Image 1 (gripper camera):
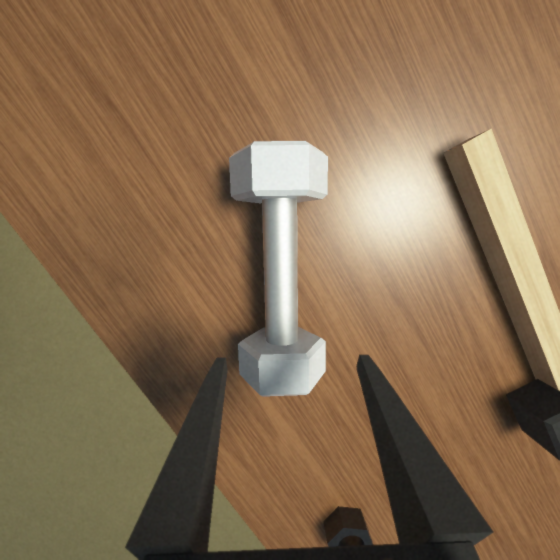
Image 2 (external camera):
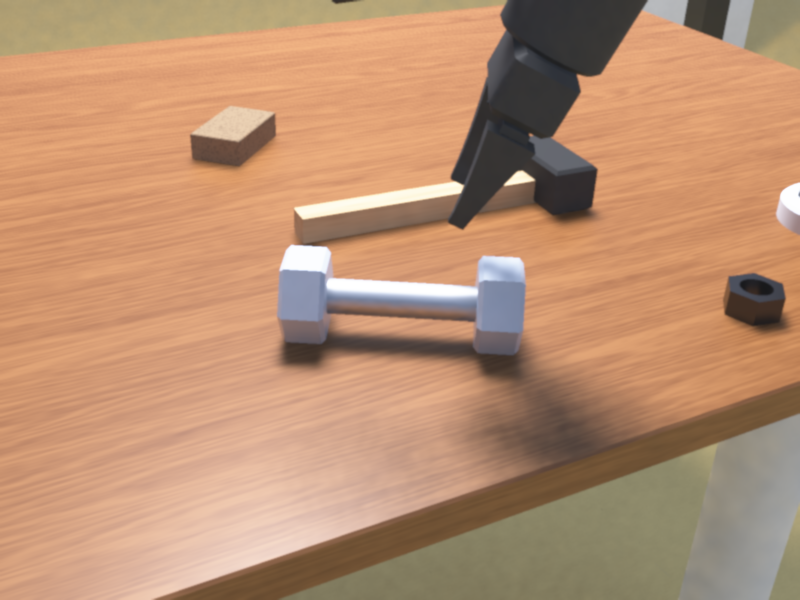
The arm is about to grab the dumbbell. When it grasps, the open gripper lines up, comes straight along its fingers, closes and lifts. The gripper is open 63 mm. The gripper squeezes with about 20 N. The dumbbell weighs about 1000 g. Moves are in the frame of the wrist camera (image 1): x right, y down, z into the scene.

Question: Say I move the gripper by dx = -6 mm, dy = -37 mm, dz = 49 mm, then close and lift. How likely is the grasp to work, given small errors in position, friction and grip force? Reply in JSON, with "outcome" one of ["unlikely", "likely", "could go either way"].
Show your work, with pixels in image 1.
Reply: Open fingertips: [231, 284] and [328, 283]
Their height above the table: 47 mm
Way in: clear.
Between the pads: nothing. They close 5 mm short of it.
Answer: {"outcome": "unlikely"}

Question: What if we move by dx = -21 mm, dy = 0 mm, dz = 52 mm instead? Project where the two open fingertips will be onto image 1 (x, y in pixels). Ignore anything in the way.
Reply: [208, 340] and [304, 338]

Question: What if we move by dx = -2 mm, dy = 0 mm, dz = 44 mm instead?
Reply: [235, 342] and [334, 340]
